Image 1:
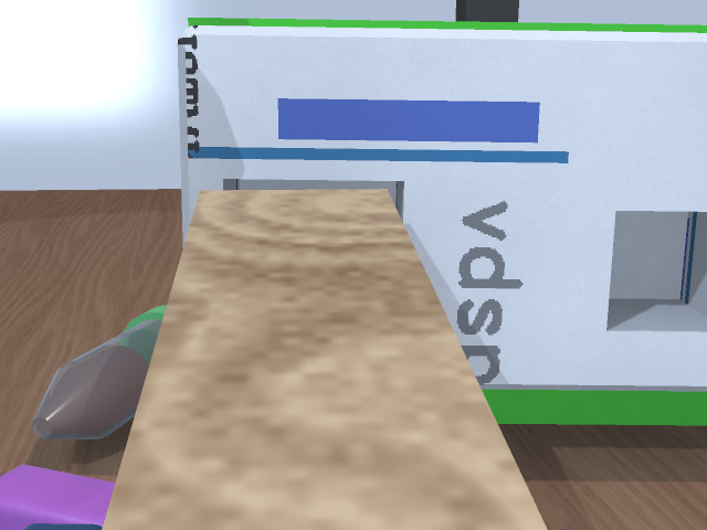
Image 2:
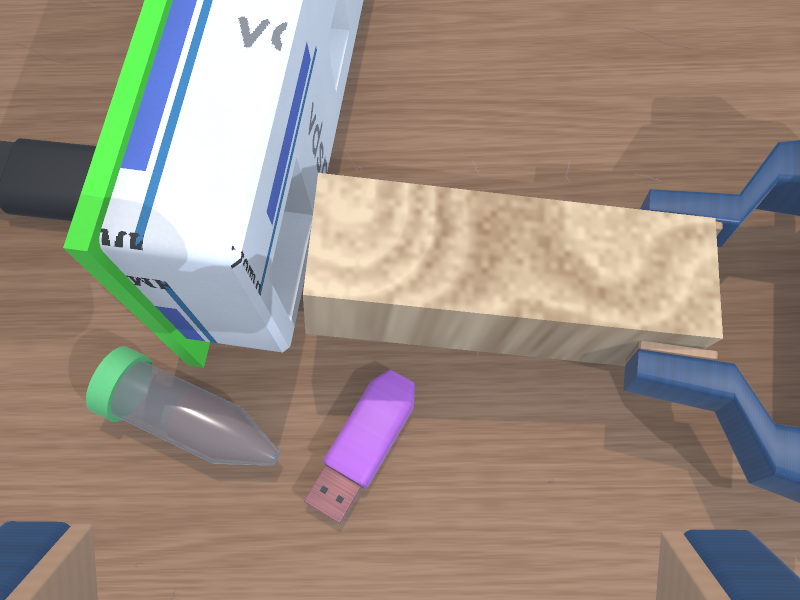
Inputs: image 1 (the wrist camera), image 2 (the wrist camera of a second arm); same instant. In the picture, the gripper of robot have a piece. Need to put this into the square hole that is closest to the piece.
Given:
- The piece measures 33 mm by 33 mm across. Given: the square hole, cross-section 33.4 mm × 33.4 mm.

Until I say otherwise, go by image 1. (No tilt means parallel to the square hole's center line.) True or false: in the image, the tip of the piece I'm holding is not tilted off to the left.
False
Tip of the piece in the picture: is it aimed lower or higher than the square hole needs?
higher
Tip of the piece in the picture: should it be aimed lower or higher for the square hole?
lower
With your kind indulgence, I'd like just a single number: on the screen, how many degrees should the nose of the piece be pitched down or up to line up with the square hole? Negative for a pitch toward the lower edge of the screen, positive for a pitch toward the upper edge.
-7°
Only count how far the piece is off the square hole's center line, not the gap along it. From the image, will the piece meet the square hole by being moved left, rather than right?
No
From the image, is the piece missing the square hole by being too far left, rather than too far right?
Yes
